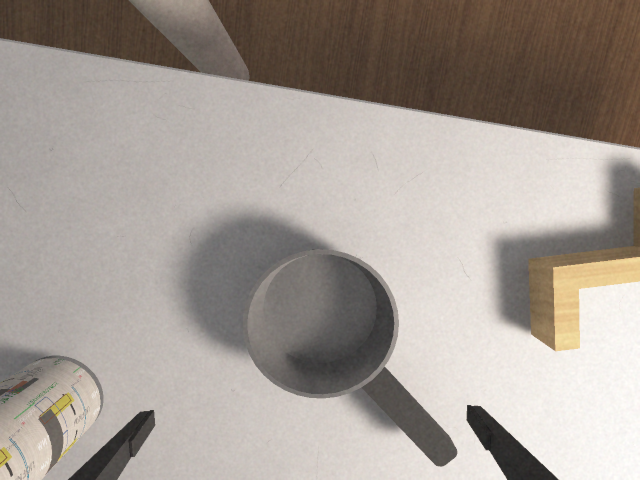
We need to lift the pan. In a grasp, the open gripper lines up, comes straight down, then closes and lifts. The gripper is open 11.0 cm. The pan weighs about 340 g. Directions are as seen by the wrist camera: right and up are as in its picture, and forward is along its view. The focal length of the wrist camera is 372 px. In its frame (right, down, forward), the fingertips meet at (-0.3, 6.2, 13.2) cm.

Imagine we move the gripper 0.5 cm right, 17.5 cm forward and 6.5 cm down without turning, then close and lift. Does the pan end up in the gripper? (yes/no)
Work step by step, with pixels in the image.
Open fingertips: (256, 394) and (389, 392)
Their height above the table: 1.9 cm
Way in: a finger hits the pan at (394, 408).
Answer: no
